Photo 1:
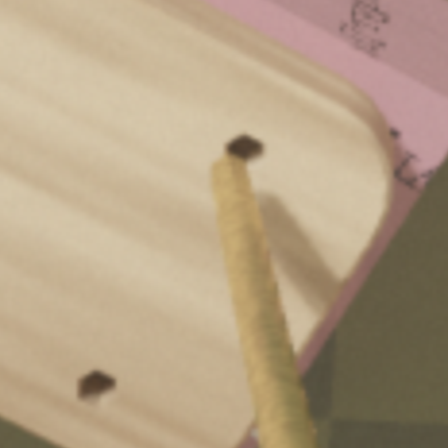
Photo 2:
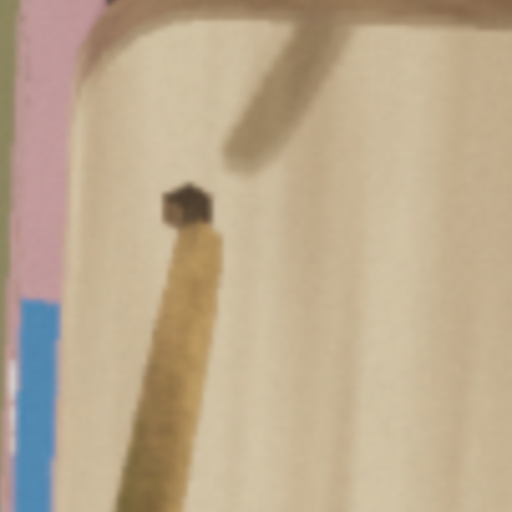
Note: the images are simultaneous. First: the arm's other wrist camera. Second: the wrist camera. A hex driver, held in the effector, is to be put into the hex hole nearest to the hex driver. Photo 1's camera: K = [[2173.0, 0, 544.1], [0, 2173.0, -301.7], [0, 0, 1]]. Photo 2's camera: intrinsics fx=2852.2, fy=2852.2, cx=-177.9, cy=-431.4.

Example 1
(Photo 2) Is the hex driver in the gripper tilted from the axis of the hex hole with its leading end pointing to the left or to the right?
Right
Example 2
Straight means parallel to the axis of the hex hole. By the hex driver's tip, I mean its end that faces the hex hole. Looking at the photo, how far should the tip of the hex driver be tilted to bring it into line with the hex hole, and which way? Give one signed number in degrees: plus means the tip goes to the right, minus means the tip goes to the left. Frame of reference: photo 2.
-7°
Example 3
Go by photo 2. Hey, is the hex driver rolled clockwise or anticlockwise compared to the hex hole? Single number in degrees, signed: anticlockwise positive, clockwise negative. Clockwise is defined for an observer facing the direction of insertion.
1
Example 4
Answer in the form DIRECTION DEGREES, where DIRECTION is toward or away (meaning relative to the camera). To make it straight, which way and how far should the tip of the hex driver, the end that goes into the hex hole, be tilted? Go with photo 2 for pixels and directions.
toward 8
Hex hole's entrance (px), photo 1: [244, 153]
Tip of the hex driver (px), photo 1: [228, 171]
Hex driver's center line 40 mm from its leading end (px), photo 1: [278, 399]
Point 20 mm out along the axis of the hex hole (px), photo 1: [223, 271]
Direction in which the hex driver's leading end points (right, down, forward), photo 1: [-0.22, -0.16, 0.96]
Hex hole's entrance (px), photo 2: [187, 209]
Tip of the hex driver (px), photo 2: [200, 246]
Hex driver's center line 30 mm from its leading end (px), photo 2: [161, 443]
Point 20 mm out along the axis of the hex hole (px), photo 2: [214, 364]
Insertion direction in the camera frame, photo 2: [0.05, -0.23, 0.97]
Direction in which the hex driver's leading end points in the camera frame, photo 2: [0.20, -0.12, 0.97]
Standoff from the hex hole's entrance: 3 mm
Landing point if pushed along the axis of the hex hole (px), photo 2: [196, 222]
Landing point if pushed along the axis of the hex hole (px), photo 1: [231, 154]
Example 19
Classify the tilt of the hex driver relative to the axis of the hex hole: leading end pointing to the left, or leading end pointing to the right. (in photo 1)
Left
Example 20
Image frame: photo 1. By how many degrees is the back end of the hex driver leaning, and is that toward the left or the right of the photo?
9°, toward the right.
